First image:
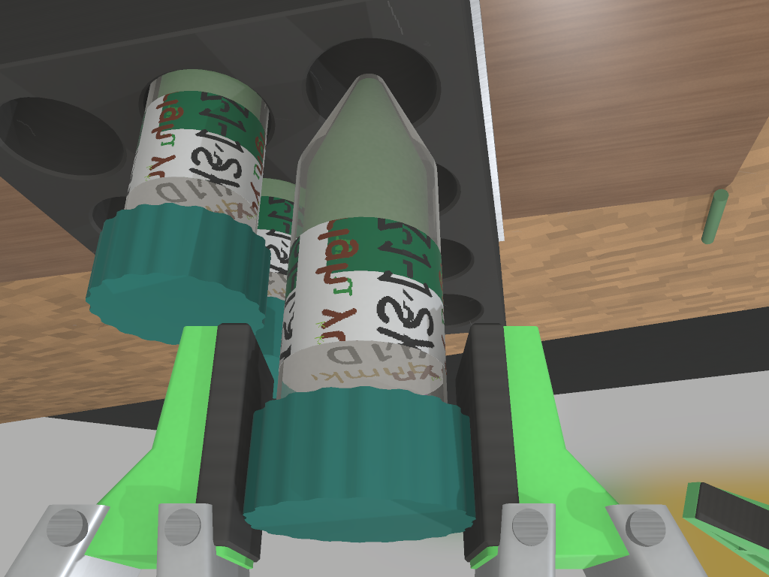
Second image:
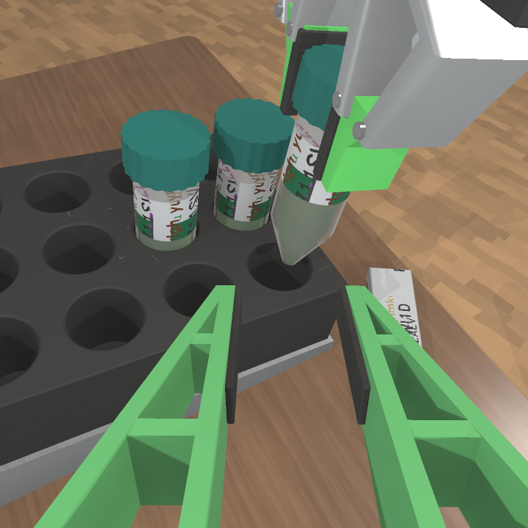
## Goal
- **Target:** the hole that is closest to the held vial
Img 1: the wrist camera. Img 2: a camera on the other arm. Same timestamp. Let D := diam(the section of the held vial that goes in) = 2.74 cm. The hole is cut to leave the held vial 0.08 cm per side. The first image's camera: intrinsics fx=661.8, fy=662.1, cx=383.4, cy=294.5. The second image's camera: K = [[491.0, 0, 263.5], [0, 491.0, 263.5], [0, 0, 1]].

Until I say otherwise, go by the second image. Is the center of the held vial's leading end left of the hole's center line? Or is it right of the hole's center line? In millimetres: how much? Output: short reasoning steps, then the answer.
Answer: Tip at [289, 259], hole at [279, 264]
Gap along the axis ≈ 2.1 mm
Pushed straight in, it lands at [288, 262]
Its miss has a component of 8.0 px right
Scale that way ≈ 2.22 px/mm
Offset = 8.0 / 2.22 = 3.6 mm
=> 3.6 mm right
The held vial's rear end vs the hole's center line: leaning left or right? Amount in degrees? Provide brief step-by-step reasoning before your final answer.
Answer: Tip at [289, 259]
30 mm back along its center line: [306, 209]
If it were straight, that would be at [303, 210]
The difference has a component of 3.0 px right
At about 2.47 px/mm, that's 3.0 / 2.47 = 1.2 mm
Its rear end leans asin(1.2 / 30) = 2° that way, so its tip points left
=> 2° right
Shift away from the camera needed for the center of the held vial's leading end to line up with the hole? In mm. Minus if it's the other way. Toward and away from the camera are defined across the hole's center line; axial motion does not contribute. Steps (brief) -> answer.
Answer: The second image: tip at [289, 259], hole at [279, 264]
The first image: tip at [369, 85], hole at [371, 93]
Let g be the gap along the axis, d the offset away from the second image's camera, and s the offset to the right in the second image
s ≈ 3.6 mm
In the second image it looks 3.1 mm out along the axis: 0.68 g + 0.73 d - 0.01 s = 3.1
In the first image it looks -1.5 mm out along the axis: 0.72 g - 0.31 d - 0.61 s = -1.5
Solving: g = 2.0 mm, d = 2.4 mm
=> -2.4
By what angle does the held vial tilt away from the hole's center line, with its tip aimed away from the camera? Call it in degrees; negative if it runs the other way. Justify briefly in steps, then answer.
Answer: If it were straight, the held vial would be seen about 44° from end-on
It's seen about 46° from end-on
Its rear end leans 46 - 44 = 2° away from the camera, so its tip points toward the camera
=> -2
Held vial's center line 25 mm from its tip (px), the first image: [367, 177]
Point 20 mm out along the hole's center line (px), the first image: [370, 166]
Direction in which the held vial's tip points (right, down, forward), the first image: [0.01, -0.87, 0.49]
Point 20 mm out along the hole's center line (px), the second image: [287, 232]
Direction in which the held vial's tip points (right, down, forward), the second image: [-0.20, 0.67, 0.72]
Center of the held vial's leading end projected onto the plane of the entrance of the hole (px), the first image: [369, 78]
